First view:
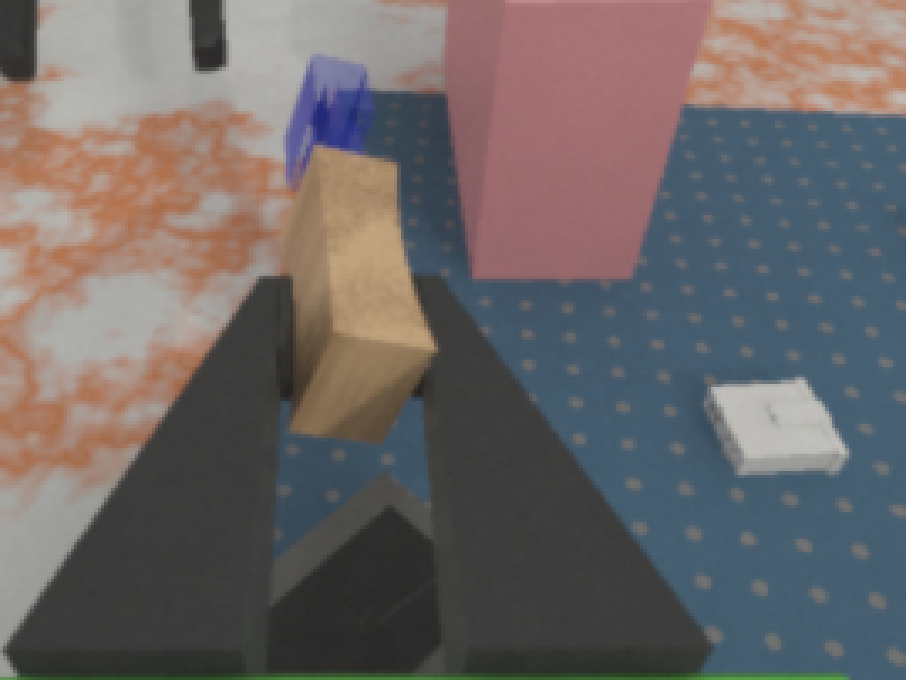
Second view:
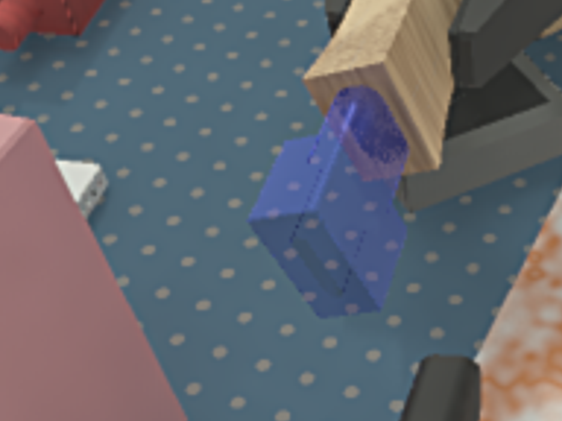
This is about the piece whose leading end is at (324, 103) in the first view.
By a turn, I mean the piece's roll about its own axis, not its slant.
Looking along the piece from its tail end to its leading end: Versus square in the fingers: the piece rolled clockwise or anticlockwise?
clockwise

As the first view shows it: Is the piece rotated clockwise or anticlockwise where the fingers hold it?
clockwise

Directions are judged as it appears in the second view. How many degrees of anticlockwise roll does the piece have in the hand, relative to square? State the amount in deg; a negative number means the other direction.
19
